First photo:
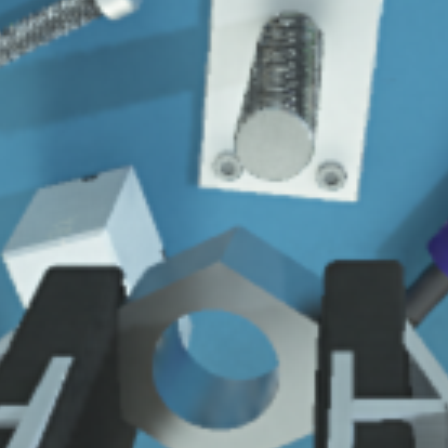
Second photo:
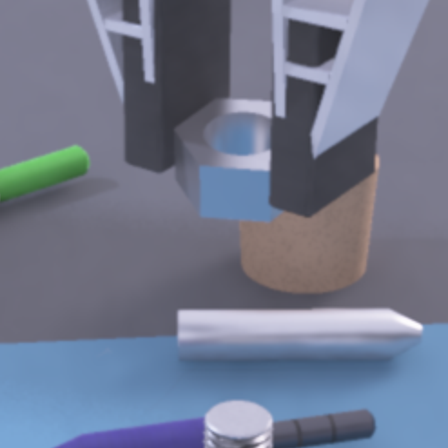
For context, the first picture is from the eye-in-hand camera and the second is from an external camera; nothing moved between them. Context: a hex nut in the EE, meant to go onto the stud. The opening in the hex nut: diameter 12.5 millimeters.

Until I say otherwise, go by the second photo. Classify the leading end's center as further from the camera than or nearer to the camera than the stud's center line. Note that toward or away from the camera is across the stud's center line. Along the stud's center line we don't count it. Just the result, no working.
Nearer
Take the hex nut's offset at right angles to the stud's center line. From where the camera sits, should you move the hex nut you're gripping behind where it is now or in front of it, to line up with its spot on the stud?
Behind
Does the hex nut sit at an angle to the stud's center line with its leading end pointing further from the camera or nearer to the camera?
Further
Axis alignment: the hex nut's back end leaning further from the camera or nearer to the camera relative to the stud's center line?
Nearer
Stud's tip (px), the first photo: [273, 146]
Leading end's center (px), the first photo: [236, 324]
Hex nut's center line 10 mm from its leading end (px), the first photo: [216, 369]
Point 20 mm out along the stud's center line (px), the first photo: [262, 214]
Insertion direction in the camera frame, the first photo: [-0.02, -0.33, 0.94]
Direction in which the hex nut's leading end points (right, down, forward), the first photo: [0.07, -0.18, 0.98]
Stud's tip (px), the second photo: [238, 417]
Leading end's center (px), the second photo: [242, 185]
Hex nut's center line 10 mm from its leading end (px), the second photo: [242, 134]
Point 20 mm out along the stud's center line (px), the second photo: [240, 318]
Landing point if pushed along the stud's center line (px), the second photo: [238, 420]
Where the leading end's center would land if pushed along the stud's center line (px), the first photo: [270, 141]
